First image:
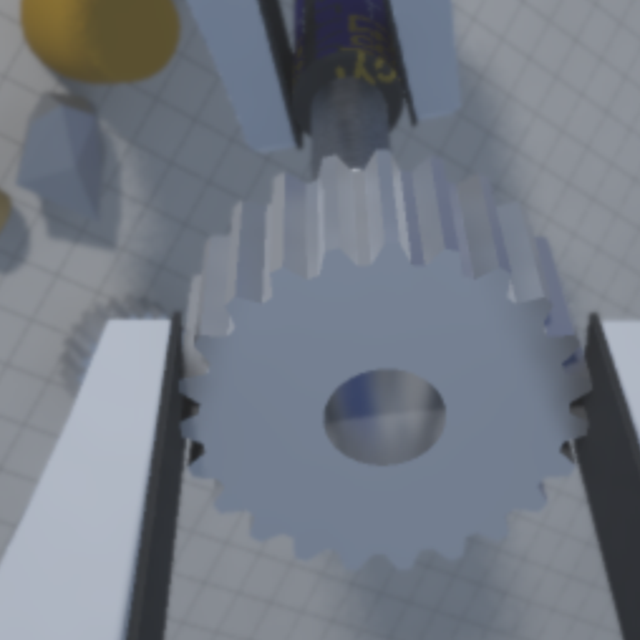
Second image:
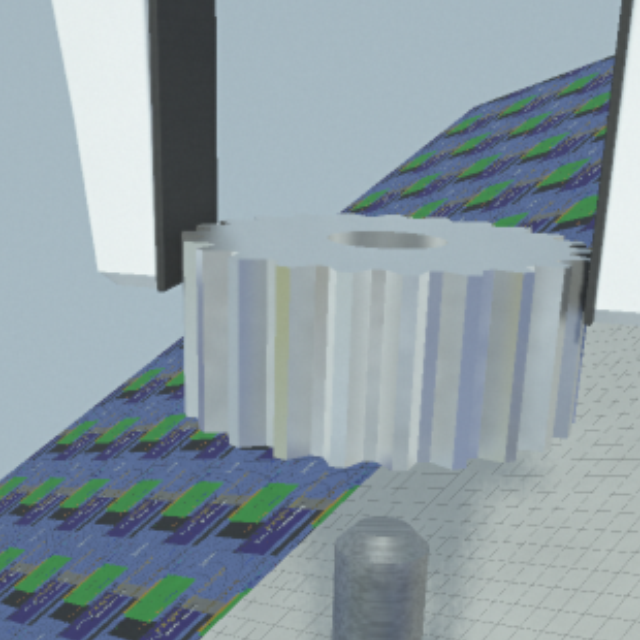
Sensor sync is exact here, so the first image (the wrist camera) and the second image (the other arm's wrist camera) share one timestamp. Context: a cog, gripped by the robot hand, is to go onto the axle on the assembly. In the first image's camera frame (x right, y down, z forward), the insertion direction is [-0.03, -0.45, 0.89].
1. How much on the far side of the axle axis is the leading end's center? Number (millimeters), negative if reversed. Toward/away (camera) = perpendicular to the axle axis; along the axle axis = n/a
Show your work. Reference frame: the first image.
The first image: leading end at [376, 313], axle at [355, 216]
The second image: leading end at [378, 406], axle at [383, 526]
Let g be the gap along the axis, d the offset away from the first image's camera, and s the offset to the right in the first image
s ≈ 1.4 mm
In the first image it looks 9.8 mm out along the axis: 0.53 g + 0.85 d - 0.01 s = 9.8
In the second image it looks 11.6 mm out along the axis: 0.93 g + 0.38 d + 0.03 s = 11.6
Solving: g = 10.3 mm, d = 5.1 mm
So: 5.1

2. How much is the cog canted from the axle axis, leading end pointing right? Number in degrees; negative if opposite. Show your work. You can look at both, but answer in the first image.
Leading end at [376, 313]
10 mm back along its center line: [381, 377]
If it were straight, that would be at [381, 377]
The difference has a component of 0.0 px right
At about 10.67 px/mm, that's 0.0 / 10.67 = 0.0 mm
Its tail end leans asin(0.0 / 10) = 0° that way
So: 0
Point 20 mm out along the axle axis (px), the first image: [362, 332]
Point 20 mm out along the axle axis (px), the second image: [394, 319]
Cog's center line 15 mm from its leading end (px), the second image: [386, 248]
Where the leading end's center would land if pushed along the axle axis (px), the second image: [373, 506]
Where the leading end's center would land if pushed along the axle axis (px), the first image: [371, 255]
